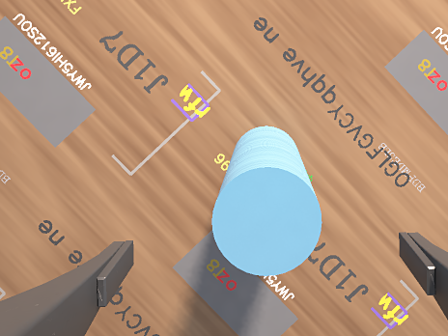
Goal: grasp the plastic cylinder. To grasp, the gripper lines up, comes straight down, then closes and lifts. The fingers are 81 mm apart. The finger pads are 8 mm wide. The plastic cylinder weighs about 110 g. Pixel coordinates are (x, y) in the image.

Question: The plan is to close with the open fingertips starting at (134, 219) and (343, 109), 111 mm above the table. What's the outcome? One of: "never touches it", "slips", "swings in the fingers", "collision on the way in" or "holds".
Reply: never touches it
